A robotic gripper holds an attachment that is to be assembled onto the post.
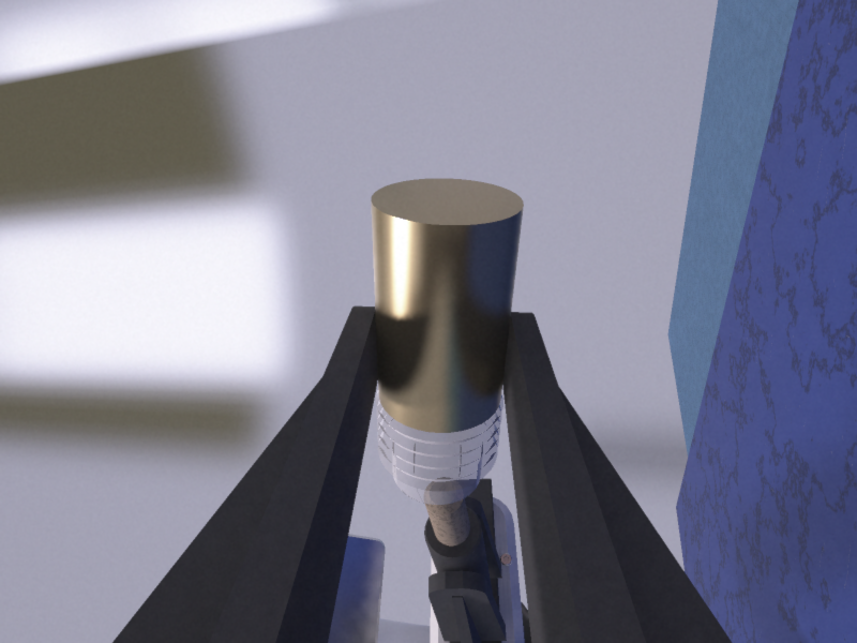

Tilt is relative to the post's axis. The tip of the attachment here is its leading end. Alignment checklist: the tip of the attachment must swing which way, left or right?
right
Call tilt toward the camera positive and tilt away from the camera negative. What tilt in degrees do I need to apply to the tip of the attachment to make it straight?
-13.3°
